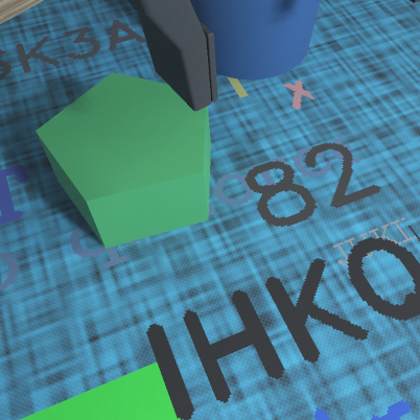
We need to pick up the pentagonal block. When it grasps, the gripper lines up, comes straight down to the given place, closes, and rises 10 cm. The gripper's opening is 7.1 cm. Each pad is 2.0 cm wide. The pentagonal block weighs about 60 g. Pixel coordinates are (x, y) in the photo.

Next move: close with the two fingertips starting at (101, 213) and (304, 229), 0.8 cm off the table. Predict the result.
A finger hits the pentagonal block on the way in.
